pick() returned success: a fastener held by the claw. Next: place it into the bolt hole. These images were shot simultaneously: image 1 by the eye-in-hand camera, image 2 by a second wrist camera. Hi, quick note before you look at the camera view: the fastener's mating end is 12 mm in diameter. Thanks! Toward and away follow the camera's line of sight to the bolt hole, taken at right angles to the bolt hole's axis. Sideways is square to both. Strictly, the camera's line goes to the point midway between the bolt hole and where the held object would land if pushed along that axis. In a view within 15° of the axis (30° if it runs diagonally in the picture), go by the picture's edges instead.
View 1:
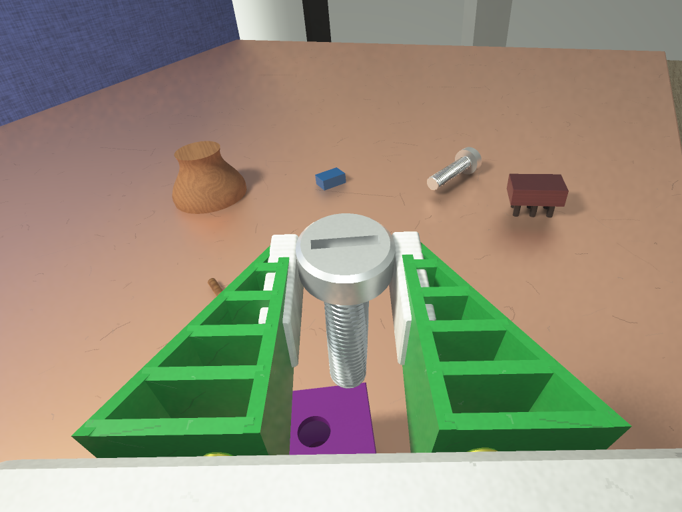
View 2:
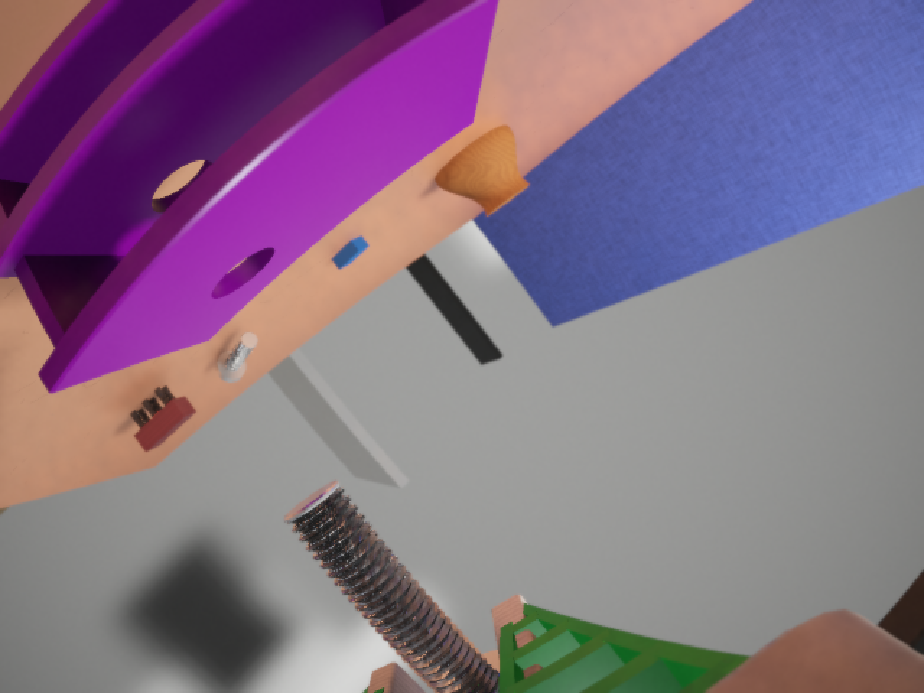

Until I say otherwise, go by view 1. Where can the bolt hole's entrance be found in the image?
(314, 431)

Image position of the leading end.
(348, 372)

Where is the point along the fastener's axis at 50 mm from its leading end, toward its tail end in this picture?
(345, 266)

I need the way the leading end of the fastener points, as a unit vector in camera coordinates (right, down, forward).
[0.02, 0.70, 0.71]

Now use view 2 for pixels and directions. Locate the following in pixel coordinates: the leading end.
(309, 498)

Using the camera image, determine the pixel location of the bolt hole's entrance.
(243, 273)

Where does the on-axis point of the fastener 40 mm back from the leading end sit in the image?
(448, 662)

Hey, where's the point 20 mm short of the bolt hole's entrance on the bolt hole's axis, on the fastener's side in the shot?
(319, 372)

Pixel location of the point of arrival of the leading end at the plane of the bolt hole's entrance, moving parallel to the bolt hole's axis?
(178, 334)

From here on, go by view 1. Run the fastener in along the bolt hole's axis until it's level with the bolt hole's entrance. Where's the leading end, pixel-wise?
(354, 430)

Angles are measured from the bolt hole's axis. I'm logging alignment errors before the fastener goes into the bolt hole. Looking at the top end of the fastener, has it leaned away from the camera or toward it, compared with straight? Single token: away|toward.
toward

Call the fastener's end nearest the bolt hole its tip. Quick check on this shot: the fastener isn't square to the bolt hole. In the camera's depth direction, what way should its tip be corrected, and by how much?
Toward the camera, 8°

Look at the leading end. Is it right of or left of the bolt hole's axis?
Right

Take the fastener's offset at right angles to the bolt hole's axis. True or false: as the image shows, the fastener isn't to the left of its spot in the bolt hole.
True

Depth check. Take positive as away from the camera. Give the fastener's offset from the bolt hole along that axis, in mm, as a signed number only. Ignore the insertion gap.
-2.9

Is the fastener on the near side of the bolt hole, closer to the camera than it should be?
Yes
